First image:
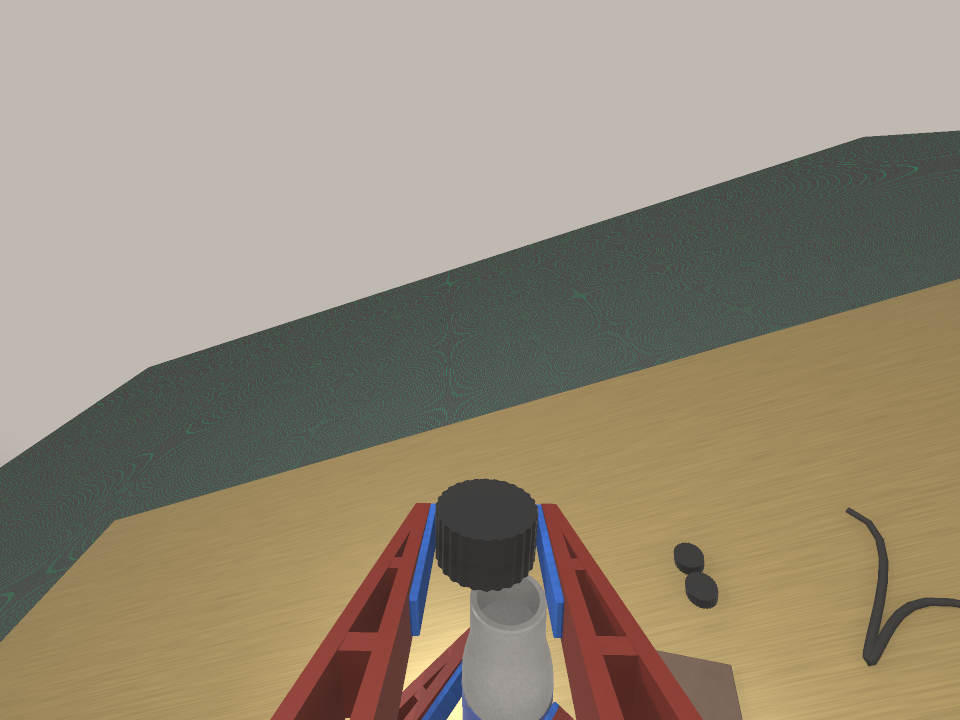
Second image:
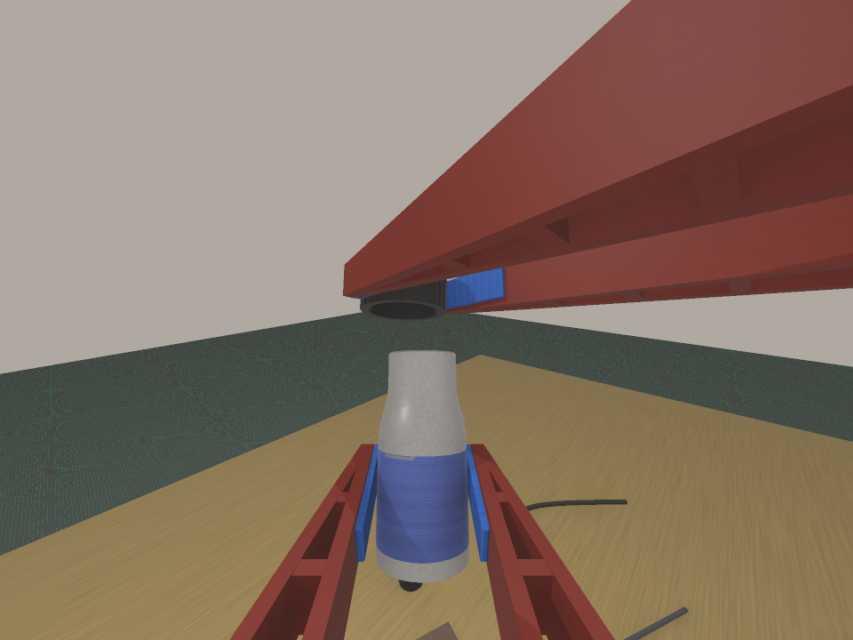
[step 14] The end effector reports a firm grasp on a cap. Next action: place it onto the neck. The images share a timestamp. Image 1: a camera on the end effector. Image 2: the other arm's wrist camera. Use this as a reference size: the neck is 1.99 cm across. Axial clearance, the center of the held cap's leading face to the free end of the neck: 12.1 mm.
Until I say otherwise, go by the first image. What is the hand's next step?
Tilt the cap's back end 2° to the left, pivoting on its leading end. Move the cap 0.60 cm to the right and 0.18 cm nearer to the camera. Then push it straight on.
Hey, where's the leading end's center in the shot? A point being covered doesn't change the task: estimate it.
(485, 550)
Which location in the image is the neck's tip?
(508, 596)
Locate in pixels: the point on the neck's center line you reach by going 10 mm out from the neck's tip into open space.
(508, 563)
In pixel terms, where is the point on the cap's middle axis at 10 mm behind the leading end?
(486, 516)
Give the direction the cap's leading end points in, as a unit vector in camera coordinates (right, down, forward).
[-0.03, 0.97, 0.22]
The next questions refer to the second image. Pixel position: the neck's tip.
(422, 353)
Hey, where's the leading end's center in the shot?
(403, 311)
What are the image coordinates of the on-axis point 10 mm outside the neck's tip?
(422, 320)
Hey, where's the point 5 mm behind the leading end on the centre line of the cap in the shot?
(404, 295)
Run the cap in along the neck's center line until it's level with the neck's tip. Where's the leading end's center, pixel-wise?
(402, 352)
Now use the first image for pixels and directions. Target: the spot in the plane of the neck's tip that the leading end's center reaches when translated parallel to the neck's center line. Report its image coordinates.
(485, 590)
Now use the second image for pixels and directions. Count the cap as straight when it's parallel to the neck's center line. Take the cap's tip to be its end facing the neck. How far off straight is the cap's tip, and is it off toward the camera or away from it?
2°, toward the camera
